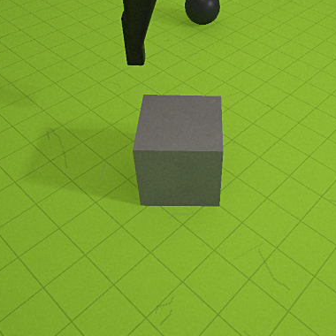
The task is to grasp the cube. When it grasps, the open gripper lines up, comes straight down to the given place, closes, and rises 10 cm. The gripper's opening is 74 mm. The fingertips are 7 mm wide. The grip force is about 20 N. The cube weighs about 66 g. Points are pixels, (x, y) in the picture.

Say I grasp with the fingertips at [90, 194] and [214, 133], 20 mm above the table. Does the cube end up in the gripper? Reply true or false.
false
